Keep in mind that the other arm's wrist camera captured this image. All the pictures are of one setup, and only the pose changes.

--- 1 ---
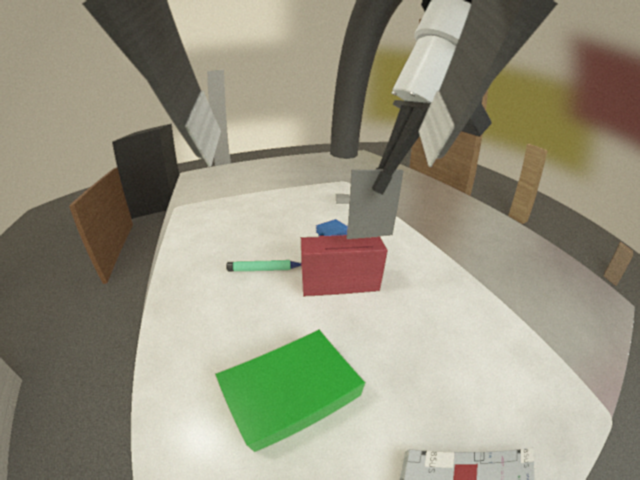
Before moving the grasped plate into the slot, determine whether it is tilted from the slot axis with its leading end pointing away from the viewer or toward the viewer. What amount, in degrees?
away, 2.5 degrees
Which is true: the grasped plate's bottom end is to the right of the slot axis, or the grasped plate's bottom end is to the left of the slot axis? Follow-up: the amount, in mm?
right, 19 mm
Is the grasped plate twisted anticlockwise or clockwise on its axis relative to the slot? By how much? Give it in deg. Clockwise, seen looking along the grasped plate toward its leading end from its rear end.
anticlockwise, 3.2 degrees
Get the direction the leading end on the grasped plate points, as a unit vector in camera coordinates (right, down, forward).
[-0.01, 0.83, 0.56]

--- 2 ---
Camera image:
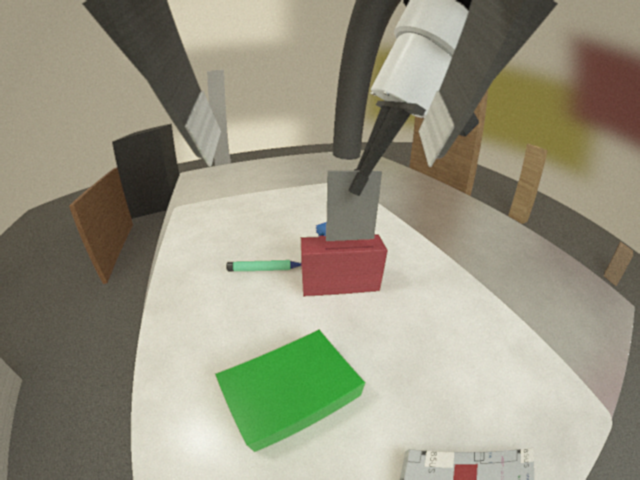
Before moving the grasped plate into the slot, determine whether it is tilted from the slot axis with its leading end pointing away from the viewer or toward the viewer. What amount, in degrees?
0.0 degrees
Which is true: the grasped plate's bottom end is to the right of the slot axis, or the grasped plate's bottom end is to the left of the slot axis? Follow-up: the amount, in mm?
0 mm
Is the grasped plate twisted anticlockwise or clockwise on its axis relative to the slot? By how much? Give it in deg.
0.0 degrees
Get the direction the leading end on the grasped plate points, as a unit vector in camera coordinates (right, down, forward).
[-0.01, 0.85, 0.52]

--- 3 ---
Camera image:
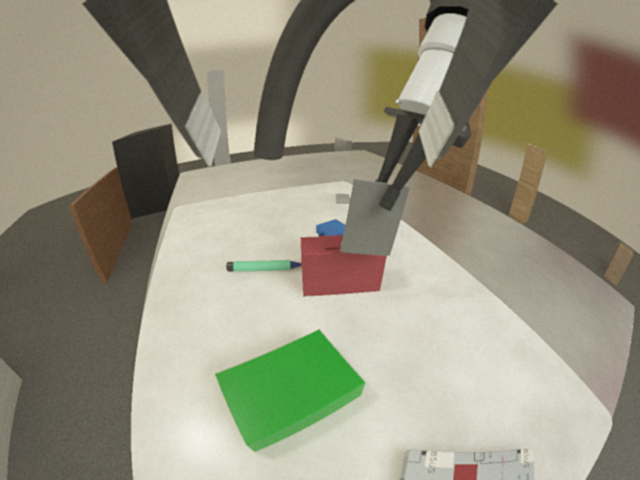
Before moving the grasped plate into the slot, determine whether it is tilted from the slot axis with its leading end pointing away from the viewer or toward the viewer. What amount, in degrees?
toward, 1.7 degrees
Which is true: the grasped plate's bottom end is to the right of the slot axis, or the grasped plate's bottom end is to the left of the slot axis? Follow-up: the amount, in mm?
right, 16 mm
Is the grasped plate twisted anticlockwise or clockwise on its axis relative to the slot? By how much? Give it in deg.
clockwise, 4.1 degrees
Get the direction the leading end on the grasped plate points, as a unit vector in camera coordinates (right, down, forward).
[-0.12, 0.85, 0.51]

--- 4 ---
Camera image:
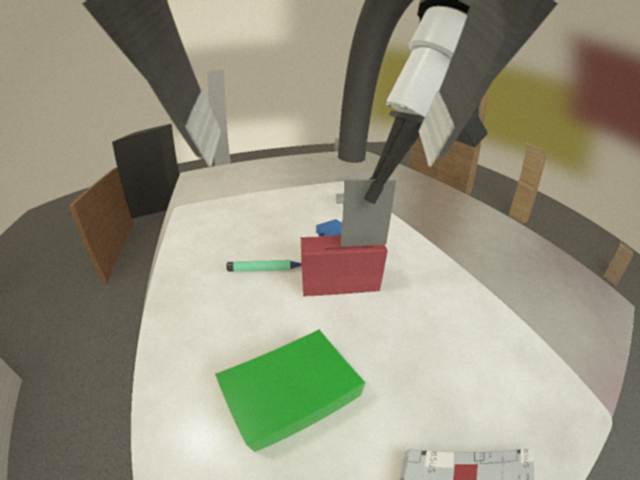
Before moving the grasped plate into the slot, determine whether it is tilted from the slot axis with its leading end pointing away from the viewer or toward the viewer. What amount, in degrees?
0.0 degrees
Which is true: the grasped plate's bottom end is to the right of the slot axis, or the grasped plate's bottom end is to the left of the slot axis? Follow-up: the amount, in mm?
right, 14 mm
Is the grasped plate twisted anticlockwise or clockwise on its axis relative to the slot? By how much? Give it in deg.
0.0 degrees
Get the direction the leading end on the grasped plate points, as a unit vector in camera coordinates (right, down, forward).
[-0.01, 0.85, 0.52]

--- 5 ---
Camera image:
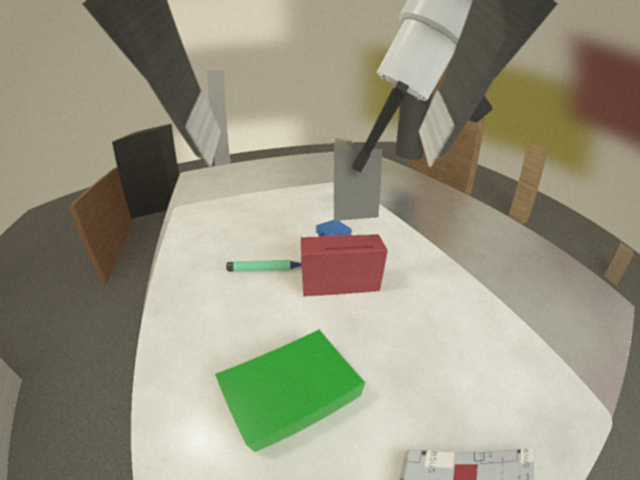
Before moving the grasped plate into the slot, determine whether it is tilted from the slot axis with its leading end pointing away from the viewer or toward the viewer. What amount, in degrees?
toward, 8.9 degrees
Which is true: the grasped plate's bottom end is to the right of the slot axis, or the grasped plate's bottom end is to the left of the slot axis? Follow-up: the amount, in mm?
right, 5 mm
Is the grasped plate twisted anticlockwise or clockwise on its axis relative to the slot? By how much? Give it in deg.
anticlockwise, 9.6 degrees
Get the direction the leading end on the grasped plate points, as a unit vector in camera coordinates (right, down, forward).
[0.01, 0.92, 0.38]

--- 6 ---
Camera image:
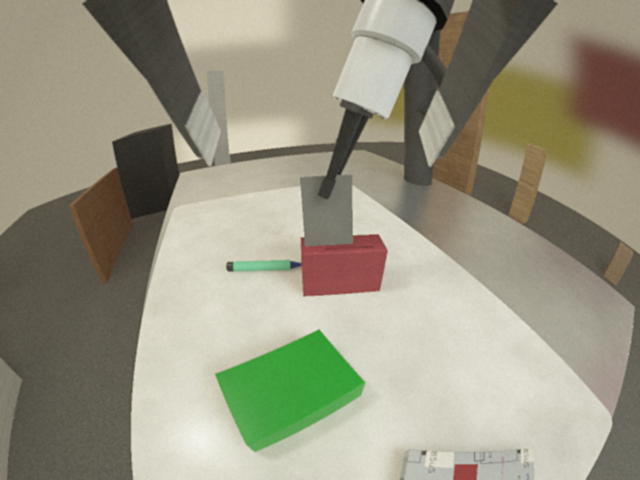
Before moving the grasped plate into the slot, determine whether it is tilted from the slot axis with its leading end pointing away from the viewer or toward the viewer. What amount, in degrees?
toward, 8.5 degrees
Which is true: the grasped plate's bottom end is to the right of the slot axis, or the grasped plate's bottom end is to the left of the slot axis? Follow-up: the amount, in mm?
left, 21 mm
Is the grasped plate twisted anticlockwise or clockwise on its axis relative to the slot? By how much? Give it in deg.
clockwise, 2.9 degrees
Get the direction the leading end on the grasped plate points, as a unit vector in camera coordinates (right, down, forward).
[0.05, 0.92, 0.39]

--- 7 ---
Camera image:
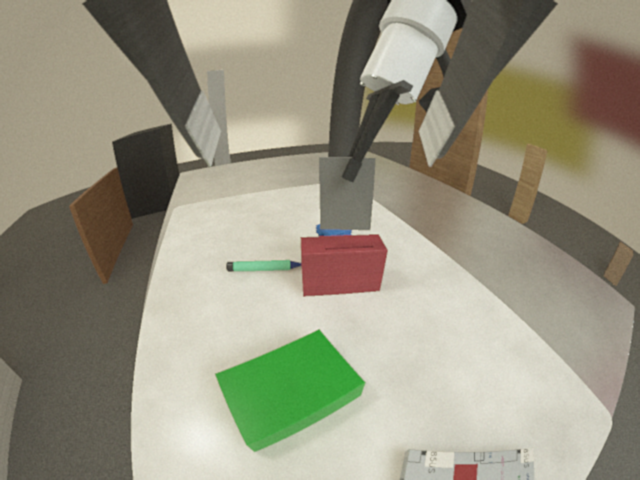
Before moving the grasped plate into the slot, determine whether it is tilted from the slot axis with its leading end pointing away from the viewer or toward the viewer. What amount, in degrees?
toward, 1.2 degrees
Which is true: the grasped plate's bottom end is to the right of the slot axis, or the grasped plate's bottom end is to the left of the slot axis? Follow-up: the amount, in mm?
left, 6 mm
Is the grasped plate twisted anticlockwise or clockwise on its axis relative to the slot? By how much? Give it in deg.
clockwise, 10.1 degrees
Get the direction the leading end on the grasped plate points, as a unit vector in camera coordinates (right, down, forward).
[0.02, 0.86, 0.50]

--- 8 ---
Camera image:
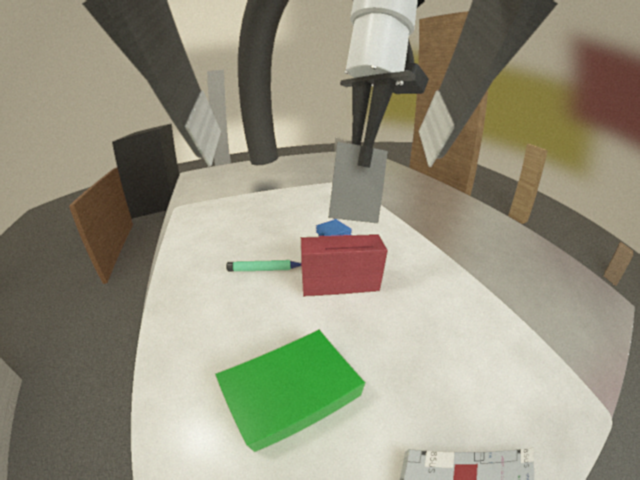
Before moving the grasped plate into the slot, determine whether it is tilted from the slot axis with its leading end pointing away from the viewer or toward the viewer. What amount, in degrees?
toward, 21.7 degrees
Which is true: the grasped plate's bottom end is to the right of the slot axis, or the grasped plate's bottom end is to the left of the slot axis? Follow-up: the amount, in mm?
right, 2 mm
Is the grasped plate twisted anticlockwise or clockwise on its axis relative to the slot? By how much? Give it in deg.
anticlockwise, 1.6 degrees
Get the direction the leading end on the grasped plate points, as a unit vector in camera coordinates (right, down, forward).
[-0.12, 0.98, 0.18]
